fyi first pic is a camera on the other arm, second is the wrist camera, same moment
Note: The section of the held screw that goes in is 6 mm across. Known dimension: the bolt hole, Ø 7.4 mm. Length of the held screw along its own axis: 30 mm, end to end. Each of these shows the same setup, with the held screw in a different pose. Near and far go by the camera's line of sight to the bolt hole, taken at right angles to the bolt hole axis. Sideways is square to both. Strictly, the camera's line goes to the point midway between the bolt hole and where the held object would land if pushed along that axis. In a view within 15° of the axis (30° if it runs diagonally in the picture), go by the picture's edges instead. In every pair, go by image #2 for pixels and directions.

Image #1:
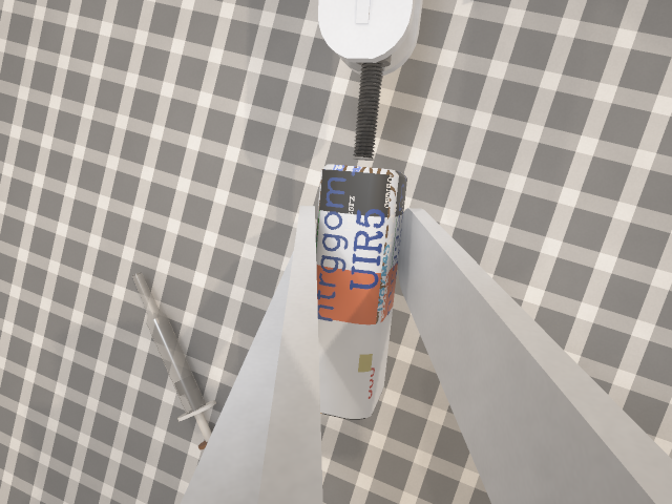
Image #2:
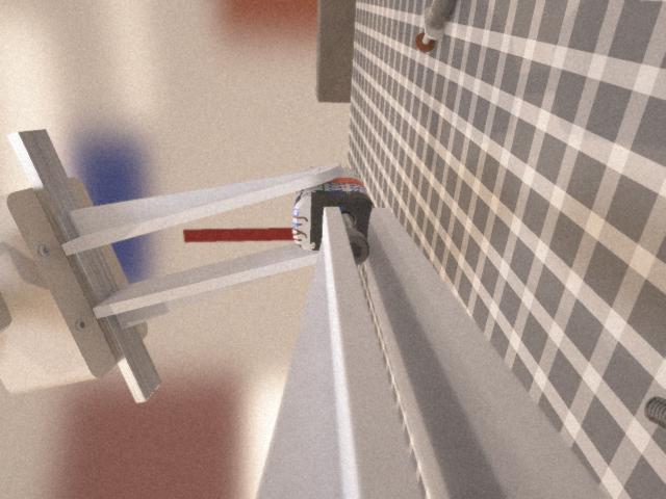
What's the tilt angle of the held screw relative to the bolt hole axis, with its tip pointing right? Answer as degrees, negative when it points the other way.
-0.4
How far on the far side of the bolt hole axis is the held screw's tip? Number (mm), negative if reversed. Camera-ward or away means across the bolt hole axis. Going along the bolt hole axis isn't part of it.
-1
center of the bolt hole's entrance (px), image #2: (344, 221)
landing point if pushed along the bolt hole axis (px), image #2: (344, 219)

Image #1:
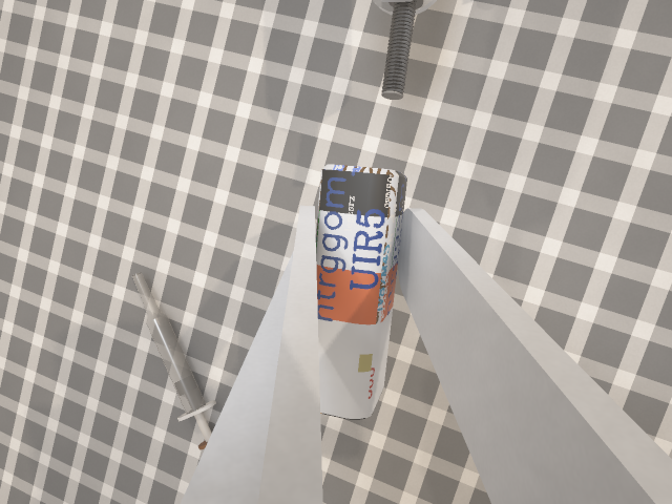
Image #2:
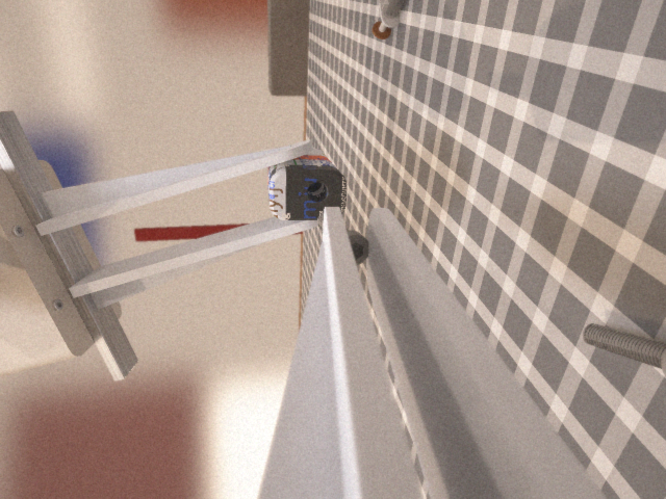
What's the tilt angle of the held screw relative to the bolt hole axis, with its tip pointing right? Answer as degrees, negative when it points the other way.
-7.4
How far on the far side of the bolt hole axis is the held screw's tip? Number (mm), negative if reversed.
5
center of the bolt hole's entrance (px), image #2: (317, 192)
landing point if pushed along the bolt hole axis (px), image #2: (318, 206)
